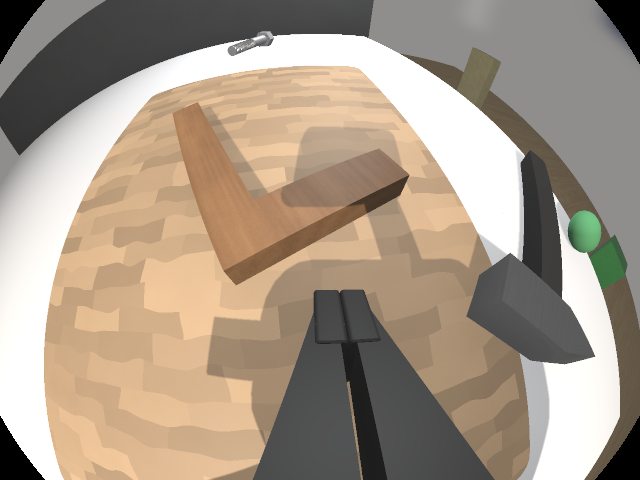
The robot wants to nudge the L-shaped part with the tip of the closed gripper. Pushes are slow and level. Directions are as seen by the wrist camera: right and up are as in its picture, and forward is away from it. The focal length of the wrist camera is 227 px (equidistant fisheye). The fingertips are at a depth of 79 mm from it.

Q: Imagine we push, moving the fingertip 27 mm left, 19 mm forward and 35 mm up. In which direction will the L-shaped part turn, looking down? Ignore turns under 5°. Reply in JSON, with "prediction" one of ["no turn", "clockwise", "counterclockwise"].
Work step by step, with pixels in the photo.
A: The push goes from (337, 311) to (273, 220).
In the photo, it goes mostly up.
The center of mass is at (238, 167).
The push's line passes through the center of mass.
Pushing up, through the center of mass, slides it with almost no turn.
Answer: {"prediction": "no turn"}
